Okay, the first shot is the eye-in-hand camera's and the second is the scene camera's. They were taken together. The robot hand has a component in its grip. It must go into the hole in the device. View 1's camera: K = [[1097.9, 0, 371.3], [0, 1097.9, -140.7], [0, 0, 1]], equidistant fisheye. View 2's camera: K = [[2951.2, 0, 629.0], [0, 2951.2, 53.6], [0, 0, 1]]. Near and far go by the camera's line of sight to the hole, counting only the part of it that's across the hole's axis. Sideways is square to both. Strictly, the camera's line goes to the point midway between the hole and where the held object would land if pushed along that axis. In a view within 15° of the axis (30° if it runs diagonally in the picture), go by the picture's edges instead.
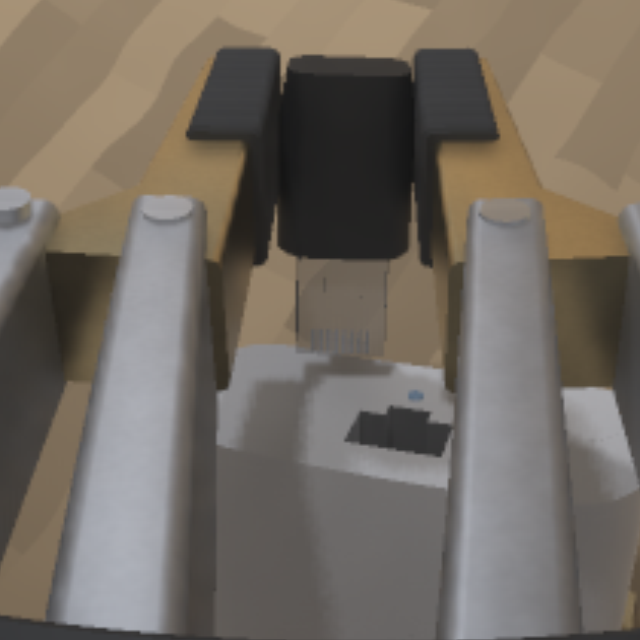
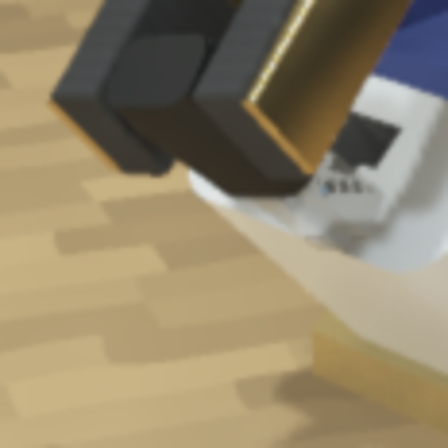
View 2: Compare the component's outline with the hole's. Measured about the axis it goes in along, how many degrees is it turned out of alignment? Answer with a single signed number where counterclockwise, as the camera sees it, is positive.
+15 degrees
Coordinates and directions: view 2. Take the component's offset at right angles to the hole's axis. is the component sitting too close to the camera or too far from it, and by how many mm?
too close to the camera, 14.1 mm
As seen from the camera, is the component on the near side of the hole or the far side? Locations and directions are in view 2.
near
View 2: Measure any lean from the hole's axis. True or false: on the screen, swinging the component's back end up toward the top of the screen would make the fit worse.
False
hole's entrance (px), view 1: x=399, y=433
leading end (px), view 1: x=340, y=344
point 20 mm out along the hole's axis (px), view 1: x=404, y=297
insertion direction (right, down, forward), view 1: [-0.02, 0.99, 0.11]
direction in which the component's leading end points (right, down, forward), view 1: [-0.04, 1.00, 0.04]
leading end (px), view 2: x=347, y=215
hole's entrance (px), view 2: x=362, y=139
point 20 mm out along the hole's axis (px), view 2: x=277, y=58
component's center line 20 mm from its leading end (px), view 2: x=252, y=143
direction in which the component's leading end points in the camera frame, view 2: [0.55, 0.50, 0.67]
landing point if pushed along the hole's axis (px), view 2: x=364, y=231
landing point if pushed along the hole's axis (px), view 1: x=339, y=369
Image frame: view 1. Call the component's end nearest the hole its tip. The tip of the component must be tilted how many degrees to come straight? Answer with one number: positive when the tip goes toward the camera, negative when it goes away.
-4°
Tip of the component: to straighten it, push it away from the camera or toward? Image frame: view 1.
Away
